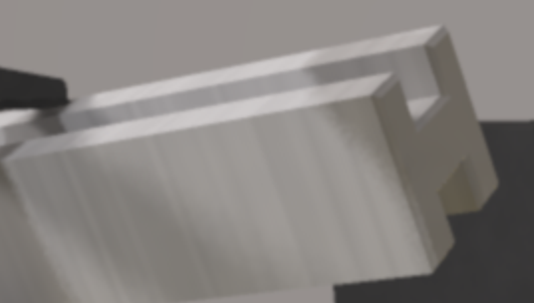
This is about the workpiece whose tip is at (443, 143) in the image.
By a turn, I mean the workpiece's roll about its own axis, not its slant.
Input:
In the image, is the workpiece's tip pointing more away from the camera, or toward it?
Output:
Toward

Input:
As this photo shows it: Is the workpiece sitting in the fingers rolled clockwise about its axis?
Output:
No

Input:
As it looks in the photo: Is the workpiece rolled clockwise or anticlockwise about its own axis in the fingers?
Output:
Anticlockwise
